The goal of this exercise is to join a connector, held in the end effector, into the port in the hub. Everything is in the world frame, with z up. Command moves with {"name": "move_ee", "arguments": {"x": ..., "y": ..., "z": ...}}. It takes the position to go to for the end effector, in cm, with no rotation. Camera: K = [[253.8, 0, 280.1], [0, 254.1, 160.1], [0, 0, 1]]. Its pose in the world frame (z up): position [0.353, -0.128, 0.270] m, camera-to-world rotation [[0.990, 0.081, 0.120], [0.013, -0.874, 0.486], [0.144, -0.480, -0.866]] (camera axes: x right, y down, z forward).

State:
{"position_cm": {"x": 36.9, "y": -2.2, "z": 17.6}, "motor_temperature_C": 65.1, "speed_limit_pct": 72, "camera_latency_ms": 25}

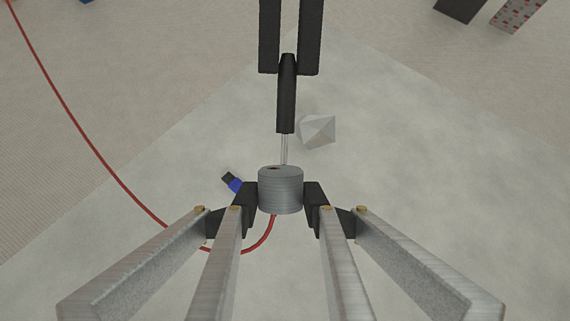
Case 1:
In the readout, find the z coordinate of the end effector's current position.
17.6
